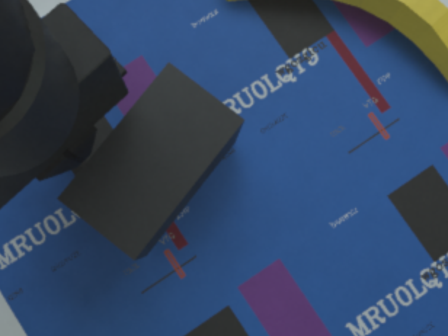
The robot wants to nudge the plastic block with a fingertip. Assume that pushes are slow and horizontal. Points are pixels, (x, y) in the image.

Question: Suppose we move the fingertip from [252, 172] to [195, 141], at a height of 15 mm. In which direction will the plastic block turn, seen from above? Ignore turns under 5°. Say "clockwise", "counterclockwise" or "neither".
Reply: counterclockwise

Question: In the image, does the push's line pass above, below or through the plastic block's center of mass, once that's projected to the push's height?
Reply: Above it

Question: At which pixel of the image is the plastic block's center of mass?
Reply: [156, 167]

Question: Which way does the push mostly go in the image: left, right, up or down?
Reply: left
